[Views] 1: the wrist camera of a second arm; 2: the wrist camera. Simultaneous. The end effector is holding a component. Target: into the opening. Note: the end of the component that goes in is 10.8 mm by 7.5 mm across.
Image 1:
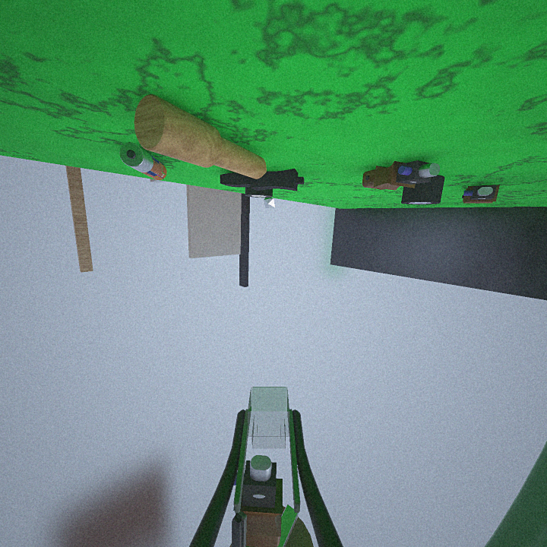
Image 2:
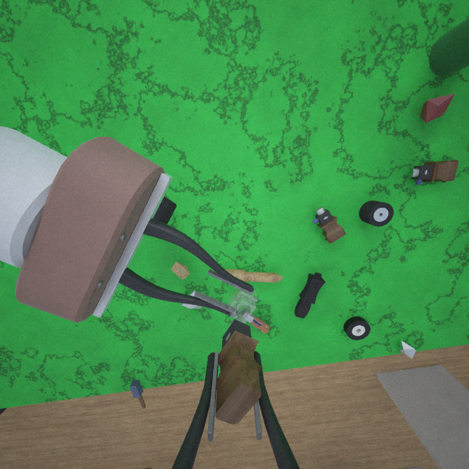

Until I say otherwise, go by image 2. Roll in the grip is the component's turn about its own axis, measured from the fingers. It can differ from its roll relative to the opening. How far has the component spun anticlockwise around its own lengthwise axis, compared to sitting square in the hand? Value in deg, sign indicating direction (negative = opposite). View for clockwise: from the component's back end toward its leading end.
-31
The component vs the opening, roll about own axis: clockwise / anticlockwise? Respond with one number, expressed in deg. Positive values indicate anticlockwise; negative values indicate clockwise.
2
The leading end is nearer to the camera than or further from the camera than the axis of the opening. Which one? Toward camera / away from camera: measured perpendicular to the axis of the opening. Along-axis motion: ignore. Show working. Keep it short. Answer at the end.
Image 2: leading end at [236, 323], opening at [243, 312]
Image 1: leading end at [260, 462], opening at [269, 437]
Let g be the gap along the axis, d the offset away from image 2's camera, and s the offset to the right in image 2
s ≈ -5.5 mm
In image 2 it looks 7.0 mm out along the axis: 0.58 g + 0.81 d + 0.02 s = 7.0
In image 1 it looks 10.1 mm out along the axis: 0.68 g - 0.43 d - 0.6 s = 10.1
Solving: g = 10.7 mm, d = 1.1 mm
Answer: Further
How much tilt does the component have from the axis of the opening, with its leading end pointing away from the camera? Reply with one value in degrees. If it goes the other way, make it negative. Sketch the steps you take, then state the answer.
If it were straight, the component would be seen about 38° from end-on
It's seen about 42° from end-on
Its back end leans 42 - 38 = 4° further from the camera, so its leading end points nearer to the camera
Answer: -4
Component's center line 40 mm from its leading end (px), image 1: [258, 519]
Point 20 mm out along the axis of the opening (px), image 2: [244, 331]
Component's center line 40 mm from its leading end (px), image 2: [237, 384]
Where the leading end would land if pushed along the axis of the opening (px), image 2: [235, 313]
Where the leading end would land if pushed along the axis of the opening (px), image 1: [260, 444]
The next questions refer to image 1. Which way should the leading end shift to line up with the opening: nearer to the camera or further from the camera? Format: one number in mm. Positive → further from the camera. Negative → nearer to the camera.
3.8
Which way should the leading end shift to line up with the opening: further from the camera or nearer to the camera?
Further
